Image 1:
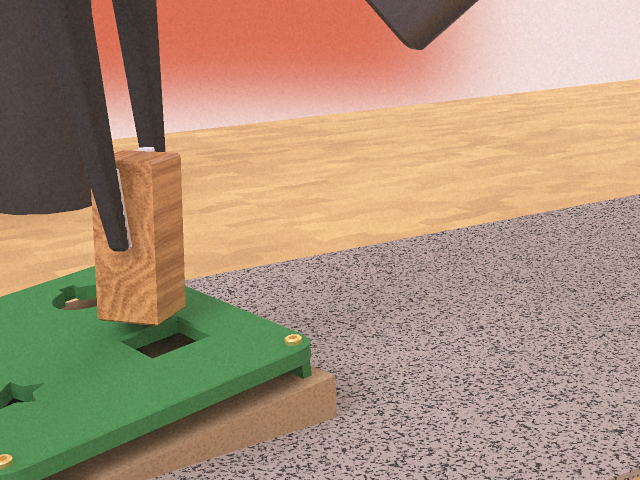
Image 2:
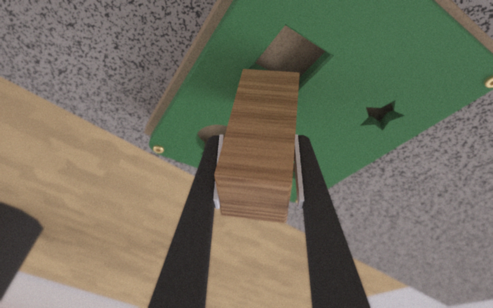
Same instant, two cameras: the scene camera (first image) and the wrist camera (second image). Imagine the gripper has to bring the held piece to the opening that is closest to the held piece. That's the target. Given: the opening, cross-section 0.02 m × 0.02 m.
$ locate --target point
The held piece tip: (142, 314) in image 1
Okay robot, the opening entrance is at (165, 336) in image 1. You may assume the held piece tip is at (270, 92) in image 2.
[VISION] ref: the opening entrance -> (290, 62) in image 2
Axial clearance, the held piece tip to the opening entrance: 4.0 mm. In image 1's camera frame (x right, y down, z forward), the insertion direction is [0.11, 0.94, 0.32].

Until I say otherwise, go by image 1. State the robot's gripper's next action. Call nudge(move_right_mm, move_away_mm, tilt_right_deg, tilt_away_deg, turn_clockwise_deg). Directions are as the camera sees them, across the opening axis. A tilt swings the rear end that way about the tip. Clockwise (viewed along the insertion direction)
nudge(5.6, -10.9, -7, -4, 34)
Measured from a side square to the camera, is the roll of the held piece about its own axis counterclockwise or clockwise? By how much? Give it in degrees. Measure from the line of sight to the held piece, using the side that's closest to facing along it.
Clockwise, 27°
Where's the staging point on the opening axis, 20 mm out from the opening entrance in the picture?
(154, 273)
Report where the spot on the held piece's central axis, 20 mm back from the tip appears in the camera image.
(139, 250)
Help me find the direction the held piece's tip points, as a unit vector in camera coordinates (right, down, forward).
[0.00, 0.97, 0.23]
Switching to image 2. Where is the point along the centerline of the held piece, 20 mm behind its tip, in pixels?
(264, 129)
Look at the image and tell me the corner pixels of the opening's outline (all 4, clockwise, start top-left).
(285, 26), (331, 56), (294, 92), (251, 69)
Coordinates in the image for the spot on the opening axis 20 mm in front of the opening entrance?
(293, 102)
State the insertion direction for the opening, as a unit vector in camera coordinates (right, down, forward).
[0.02, -0.79, 0.61]
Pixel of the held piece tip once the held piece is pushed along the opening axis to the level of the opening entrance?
(270, 85)
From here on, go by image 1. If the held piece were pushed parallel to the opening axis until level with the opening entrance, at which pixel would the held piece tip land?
(144, 326)
